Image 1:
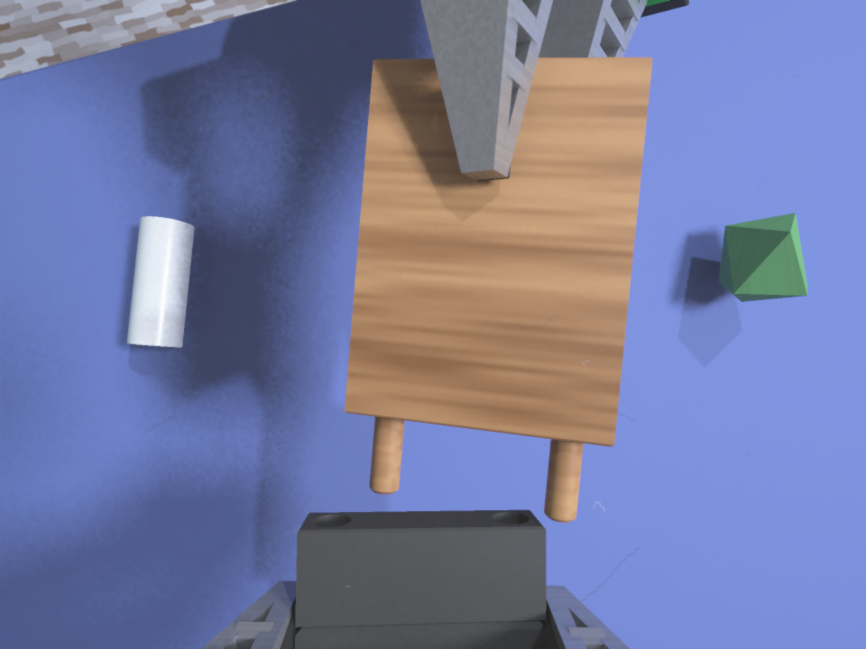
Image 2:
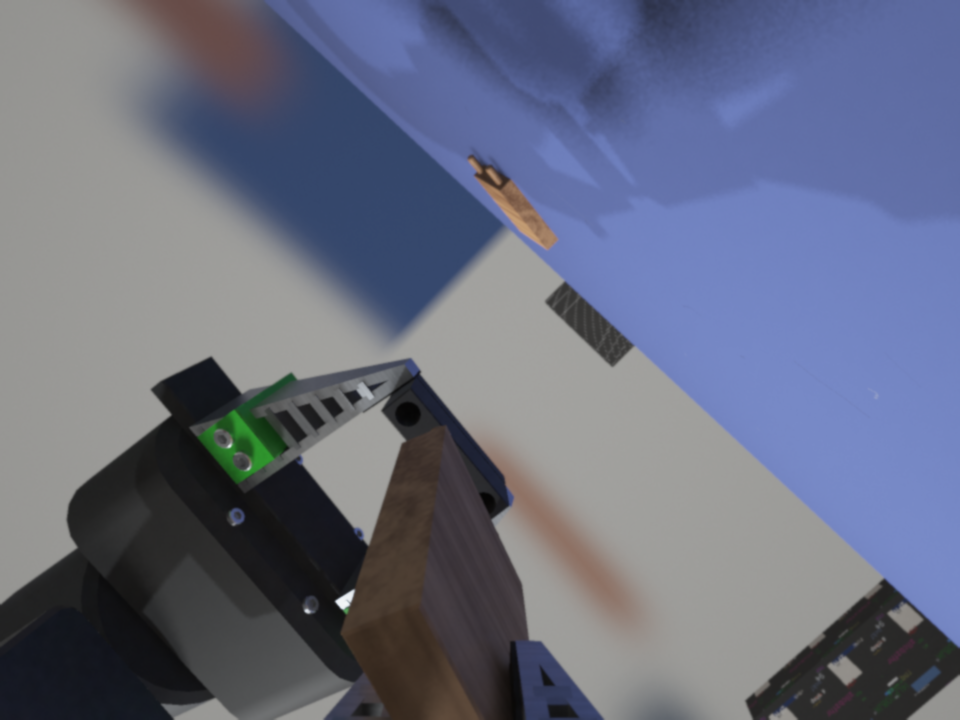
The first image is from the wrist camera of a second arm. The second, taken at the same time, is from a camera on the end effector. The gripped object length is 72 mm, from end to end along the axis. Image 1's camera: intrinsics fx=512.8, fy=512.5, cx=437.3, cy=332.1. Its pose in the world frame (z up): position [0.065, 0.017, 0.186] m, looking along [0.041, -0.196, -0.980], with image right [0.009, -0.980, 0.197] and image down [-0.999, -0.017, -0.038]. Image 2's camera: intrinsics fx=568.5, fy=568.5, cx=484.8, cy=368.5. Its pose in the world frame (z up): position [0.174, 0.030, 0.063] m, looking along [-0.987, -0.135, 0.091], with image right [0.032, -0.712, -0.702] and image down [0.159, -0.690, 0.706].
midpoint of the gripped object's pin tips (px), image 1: (468, 503)
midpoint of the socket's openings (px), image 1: (422, 519)
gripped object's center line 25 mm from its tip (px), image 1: (482, 357)
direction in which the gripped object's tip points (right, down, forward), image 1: [-0.09, 1.00, 0.03]
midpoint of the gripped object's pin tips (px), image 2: (465, 487)
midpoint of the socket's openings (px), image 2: (446, 459)
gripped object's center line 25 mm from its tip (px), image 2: (463, 543)
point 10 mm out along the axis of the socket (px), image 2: (444, 473)
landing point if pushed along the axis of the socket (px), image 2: (465, 483)
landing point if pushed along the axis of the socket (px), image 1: (468, 518)
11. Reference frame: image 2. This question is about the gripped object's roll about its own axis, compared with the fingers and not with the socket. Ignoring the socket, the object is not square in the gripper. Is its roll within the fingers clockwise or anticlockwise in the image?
Anticlockwise
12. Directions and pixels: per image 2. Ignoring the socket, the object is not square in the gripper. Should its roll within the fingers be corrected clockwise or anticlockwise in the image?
Clockwise
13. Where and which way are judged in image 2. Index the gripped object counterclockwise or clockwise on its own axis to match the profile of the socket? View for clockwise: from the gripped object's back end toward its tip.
counterclockwise
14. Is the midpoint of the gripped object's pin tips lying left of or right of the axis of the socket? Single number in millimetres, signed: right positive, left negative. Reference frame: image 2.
5.2
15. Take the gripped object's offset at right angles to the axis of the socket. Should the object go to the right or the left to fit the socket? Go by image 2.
It should go to the left.
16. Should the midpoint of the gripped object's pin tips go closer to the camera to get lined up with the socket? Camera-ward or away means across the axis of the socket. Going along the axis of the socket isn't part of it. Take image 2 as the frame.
yes
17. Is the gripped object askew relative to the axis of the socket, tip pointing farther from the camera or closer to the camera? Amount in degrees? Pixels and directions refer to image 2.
6° closer
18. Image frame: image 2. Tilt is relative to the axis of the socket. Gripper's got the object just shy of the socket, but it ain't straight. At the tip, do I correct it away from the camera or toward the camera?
Away
